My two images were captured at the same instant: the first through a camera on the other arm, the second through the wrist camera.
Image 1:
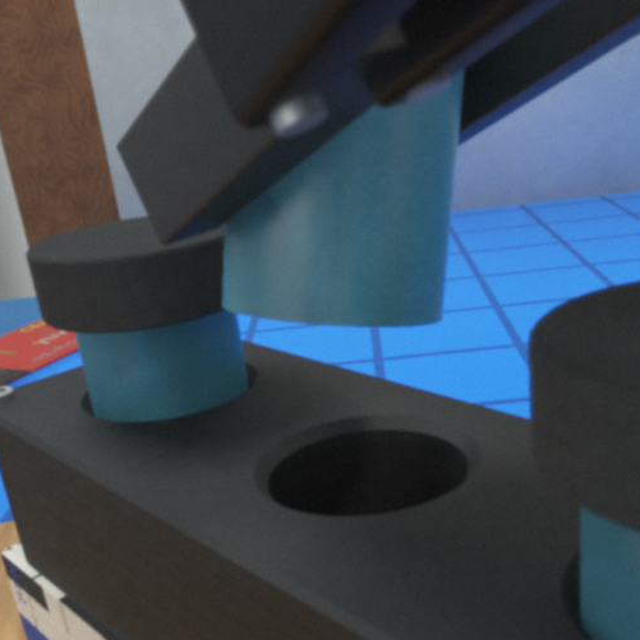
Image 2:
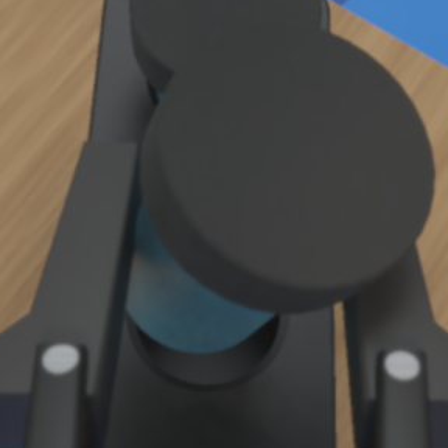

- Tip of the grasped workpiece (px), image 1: [332, 311]
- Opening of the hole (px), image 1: [366, 459]
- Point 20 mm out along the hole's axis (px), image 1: [353, 340]
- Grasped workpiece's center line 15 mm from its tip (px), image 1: [338, 204]
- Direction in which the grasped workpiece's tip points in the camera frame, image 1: [-0.06, 0.97, 0.25]
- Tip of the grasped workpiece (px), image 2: [197, 272]
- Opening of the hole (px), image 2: [209, 309]
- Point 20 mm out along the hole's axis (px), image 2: [212, 281]
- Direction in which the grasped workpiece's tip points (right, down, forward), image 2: [-0.35, 0.42, 0.84]
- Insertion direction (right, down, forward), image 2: [-0.12, 0.44, 0.89]
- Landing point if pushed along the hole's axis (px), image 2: [194, 308]
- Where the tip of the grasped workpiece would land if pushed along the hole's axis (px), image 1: [351, 467]

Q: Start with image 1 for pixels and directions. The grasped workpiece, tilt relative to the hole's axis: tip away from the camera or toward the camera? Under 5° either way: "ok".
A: Toward

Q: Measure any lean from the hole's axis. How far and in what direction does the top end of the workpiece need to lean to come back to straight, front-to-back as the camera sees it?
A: 8.8° toward the camera

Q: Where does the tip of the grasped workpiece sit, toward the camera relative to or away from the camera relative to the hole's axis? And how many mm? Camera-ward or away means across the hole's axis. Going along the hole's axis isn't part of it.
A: Toward, 2 mm

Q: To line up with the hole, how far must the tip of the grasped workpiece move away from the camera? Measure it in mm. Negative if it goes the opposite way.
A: 2

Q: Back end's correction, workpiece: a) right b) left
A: b

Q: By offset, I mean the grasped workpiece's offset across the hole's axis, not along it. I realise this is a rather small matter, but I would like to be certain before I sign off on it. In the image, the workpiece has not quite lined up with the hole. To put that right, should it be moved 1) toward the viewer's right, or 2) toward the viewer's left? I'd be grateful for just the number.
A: 1

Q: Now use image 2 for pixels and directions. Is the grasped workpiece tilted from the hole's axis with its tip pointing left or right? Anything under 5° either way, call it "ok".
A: Left
